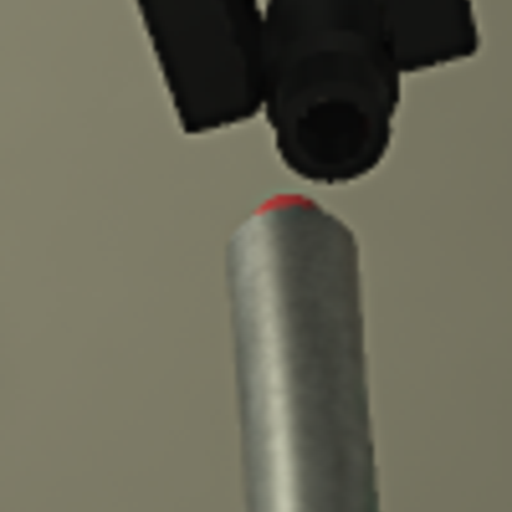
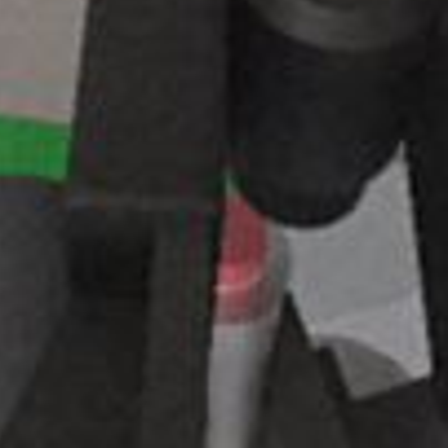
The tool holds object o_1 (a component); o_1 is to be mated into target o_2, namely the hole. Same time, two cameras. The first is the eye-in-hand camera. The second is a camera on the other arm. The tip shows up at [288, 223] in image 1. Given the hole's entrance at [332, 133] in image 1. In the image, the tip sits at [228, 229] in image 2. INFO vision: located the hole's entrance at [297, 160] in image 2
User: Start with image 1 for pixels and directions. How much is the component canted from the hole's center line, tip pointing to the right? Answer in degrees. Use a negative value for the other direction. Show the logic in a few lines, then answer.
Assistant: Tip at [288, 223]
30 mm back along its center line: [305, 441]
If it were straight, that would be at [289, 432]
The difference has a component of 15.8 px to the right
At about 13.22 px/mm, that's 15.8 / 13.22 = 1.2 mm
Its tail end leans asin(1.2 / 30) = 2° that way, so its tip points to the left
Answer: -2

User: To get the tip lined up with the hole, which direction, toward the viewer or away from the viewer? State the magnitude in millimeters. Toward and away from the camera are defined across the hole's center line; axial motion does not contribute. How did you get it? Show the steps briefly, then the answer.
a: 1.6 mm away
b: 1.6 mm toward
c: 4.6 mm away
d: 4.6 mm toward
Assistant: Image 1: tip at [288, 223], hole at [332, 133]
Image 2: tip at [228, 229], hole at [297, 160]
Let g be the gap along the axis, d the offset away from image 1's camera, and s the offset to the right in image 1
s ≈ -4.6 mm
In image 1 it looks 8.0 mm out along the axis: 0.47 g + 0.88 d + 0.03 s = 8.0
In image 2 it looks 7.3 mm out along the axis: 0.47 g - 0.79 d - 0.39 s = 7.3
Solving: g = 14.4 mm, d = 1.6 mm
Answer: b

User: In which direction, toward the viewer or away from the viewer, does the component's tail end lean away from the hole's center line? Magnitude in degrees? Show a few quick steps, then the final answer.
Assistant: If it were straight, the component would be seen about 32° from end-on
It's seen about 34° from end-on
Its tail end leans 34 - 32 = 2° away from the viewer, so its tip points toward the viewer
Answer: Away, 2°
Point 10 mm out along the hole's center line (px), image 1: [335, 184]
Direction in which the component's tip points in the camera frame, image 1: [0.06, -0.63, 0.77]
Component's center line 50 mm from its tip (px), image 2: [219, 399]
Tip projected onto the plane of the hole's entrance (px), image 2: [238, 152]
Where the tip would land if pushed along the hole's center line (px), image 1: [287, 149]
